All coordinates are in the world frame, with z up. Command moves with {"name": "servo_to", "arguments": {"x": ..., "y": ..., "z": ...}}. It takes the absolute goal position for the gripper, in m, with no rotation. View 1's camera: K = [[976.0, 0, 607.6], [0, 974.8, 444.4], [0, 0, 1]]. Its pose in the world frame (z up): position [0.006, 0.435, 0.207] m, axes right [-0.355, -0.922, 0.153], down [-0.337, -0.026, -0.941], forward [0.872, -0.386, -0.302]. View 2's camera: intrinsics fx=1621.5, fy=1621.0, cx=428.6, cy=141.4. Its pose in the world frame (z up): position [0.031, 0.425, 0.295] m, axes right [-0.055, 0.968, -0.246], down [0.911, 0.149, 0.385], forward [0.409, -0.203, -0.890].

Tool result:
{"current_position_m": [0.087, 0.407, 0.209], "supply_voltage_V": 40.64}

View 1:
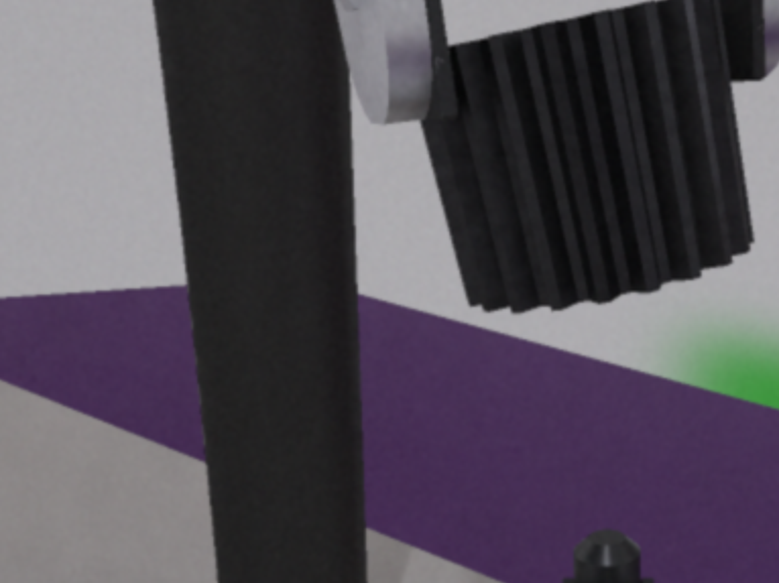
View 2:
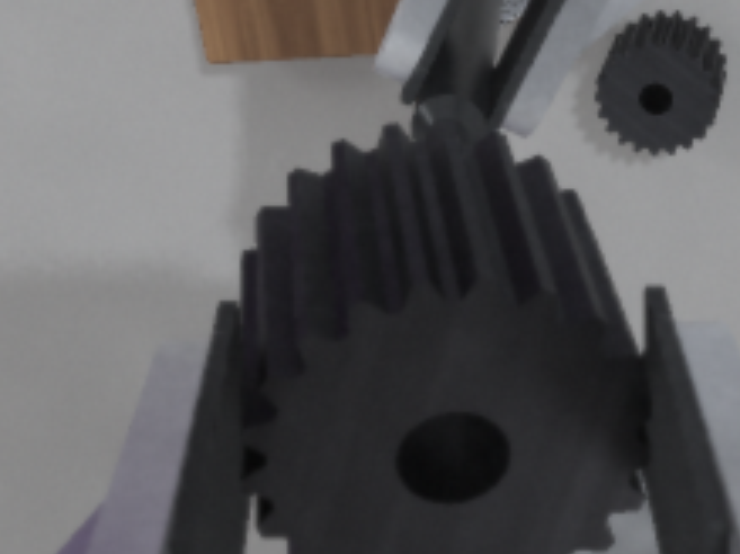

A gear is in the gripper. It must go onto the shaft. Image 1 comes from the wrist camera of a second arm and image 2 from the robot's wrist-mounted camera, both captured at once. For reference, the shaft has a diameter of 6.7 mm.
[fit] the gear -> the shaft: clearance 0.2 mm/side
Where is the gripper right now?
[0.087, 0.407, 0.209]

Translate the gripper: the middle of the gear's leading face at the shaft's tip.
{"name": "servo_to", "arguments": {"x": 0.088, "y": 0.403, "z": 0.182}}

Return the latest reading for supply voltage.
40.64 V

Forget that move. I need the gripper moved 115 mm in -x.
{"name": "servo_to", "arguments": {"x": -0.028, "y": 0.407, "z": 0.209}}
